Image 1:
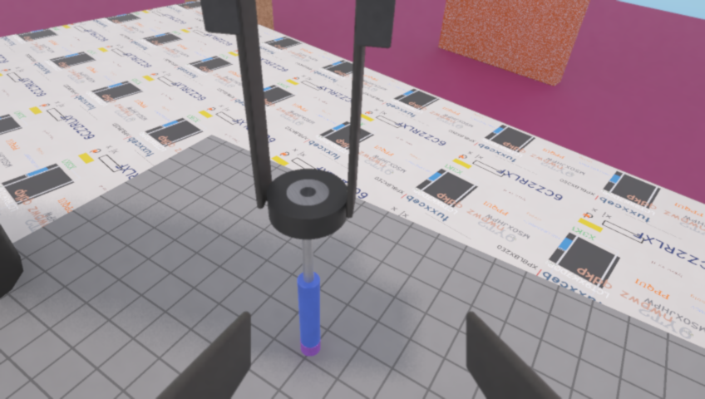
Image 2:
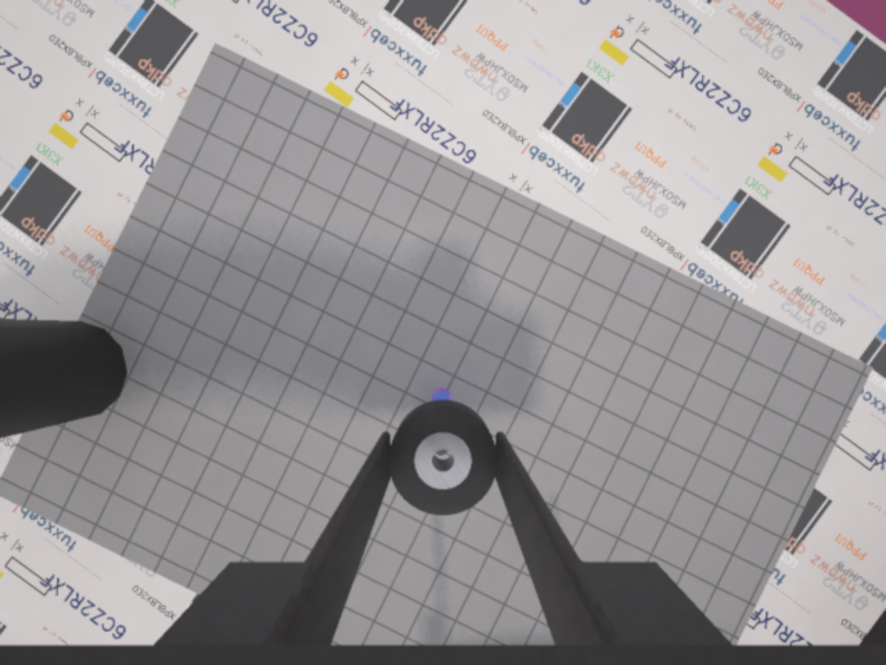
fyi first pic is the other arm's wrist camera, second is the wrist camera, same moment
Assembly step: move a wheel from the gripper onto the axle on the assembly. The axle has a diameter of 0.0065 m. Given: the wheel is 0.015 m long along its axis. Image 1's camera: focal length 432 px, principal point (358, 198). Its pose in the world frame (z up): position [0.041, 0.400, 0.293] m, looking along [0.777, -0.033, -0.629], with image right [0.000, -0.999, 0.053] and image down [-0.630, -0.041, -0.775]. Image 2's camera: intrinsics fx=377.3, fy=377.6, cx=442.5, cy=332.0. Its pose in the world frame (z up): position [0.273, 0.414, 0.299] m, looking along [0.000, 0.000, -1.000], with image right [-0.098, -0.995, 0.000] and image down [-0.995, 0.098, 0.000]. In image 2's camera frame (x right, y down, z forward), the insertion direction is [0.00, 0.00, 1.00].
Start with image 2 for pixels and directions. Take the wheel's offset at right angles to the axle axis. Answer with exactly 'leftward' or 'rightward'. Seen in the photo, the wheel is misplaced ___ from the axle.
rightward
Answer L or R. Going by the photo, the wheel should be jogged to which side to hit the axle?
L
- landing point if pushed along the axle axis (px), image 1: (308, 216)
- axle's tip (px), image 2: (440, 448)
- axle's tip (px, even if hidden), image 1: (306, 216)
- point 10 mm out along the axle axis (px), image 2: (440, 455)
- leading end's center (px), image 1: (308, 213)
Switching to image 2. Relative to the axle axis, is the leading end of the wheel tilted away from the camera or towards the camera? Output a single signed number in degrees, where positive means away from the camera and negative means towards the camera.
0
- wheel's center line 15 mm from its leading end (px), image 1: (307, 192)
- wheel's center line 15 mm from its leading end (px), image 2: (442, 460)
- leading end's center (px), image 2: (442, 449)
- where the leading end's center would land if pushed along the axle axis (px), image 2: (442, 447)
